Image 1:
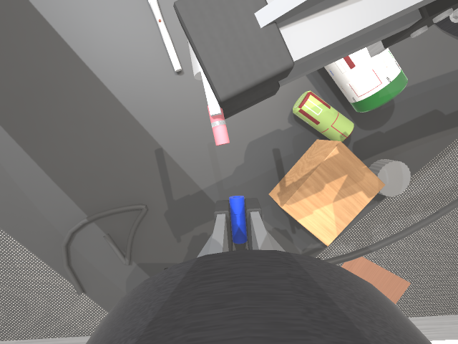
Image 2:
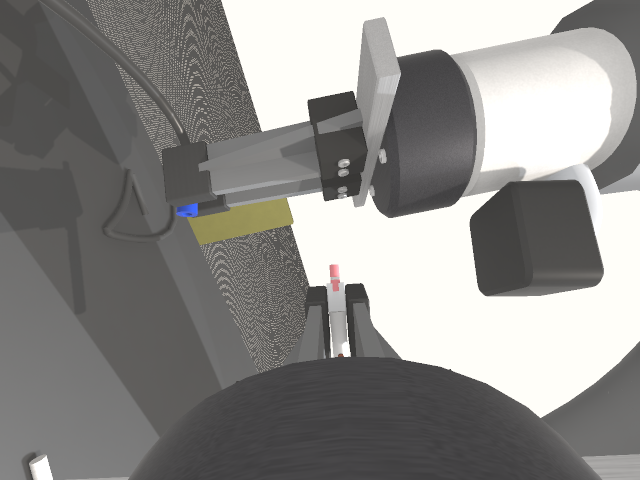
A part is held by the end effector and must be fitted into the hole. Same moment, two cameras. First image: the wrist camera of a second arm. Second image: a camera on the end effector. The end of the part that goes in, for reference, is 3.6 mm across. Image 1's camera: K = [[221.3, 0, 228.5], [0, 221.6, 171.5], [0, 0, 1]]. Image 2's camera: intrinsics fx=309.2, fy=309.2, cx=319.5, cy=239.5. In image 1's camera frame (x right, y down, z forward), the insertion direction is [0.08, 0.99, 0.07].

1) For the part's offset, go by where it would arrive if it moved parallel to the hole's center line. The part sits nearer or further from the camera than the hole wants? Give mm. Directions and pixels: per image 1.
Nearer, 58.3 mm.

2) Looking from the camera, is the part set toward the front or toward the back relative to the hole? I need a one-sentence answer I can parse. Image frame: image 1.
It is set toward the front.

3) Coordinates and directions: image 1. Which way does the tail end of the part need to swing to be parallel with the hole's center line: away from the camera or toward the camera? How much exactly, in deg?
0°

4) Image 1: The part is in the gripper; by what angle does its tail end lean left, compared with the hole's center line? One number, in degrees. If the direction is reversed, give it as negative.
8
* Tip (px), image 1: (222, 144)
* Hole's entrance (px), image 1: (236, 196)
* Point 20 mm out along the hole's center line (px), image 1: (233, 159)
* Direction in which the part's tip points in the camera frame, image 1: [0.22, 0.97, 0.06]
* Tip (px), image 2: (333, 264)
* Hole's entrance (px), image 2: (187, 214)
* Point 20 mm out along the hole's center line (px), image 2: (185, 262)
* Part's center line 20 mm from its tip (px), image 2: (337, 316)
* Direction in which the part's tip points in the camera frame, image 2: [-0.07, -1.00, 0.07]
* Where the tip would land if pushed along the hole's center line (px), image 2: (329, 205)
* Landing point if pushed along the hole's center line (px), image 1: (230, 237)

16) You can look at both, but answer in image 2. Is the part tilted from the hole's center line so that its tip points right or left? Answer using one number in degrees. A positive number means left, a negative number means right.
2

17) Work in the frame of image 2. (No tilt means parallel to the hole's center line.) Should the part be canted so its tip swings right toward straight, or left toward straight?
Right
